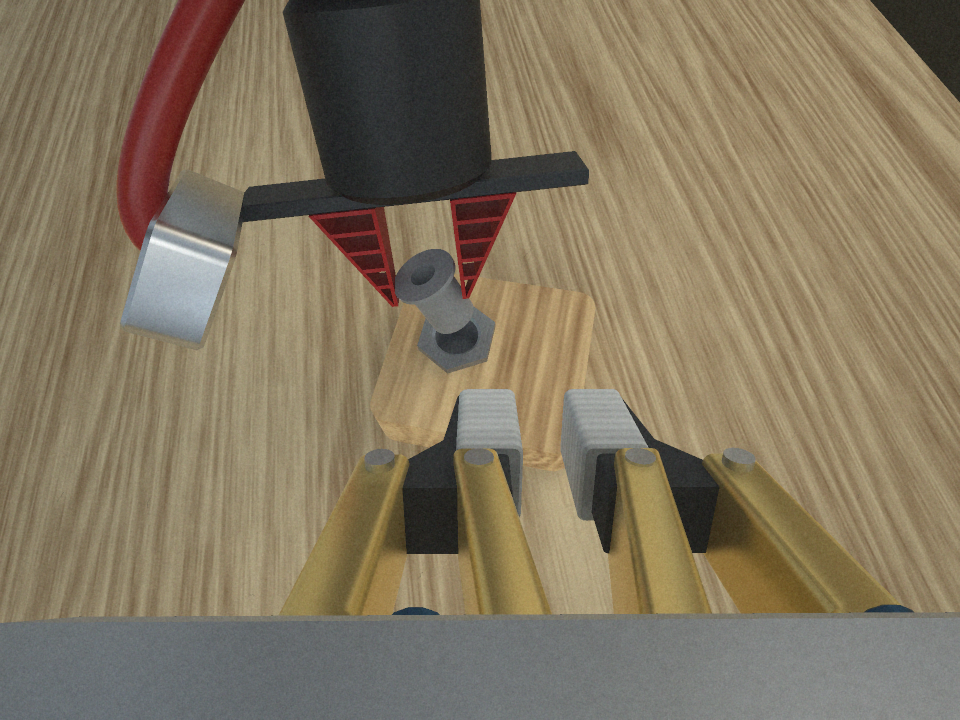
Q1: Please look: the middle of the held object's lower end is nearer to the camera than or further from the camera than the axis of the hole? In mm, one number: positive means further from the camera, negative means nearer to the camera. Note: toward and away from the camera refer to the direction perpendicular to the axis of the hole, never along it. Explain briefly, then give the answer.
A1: Lower end at (452, 314), hole at (456, 333)
Gap along the axis ≈ 20.6 mm
Pushed straight in, it lands at (456, 337)
Its miss has a component of 4.1 px nearer to the camera
Scale that way ≈ 1.78 px/mm
Offset = 4.1 / 1.78 = 2.3 mm
Final answer: -2.3
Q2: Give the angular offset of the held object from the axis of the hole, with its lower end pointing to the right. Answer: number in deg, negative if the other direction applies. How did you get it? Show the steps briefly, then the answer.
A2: Lower end at (452, 314)
20 mm back along its center line: (432, 287)
If it were straight, that would be at (448, 289)
The difference has a component of 15.5 px to the left
At about 2.38 px/mm, that's 15.5 / 2.38 = 6.5 mm
Its back end leans asin(6.5 / 20) = 19° that way, so its lower end points to the right
Final answer: +19
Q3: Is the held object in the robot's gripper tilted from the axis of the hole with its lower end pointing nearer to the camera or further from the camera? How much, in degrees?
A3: 10° nearer
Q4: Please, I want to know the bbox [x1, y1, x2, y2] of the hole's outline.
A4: [435, 315, 477, 352]
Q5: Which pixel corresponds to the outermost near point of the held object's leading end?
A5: (454, 332)
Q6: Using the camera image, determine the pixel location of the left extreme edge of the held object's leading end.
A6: (432, 323)
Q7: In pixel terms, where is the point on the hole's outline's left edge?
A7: (435, 337)
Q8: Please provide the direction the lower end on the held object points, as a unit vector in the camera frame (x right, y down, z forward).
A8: [0.40, 0.53, 0.75]
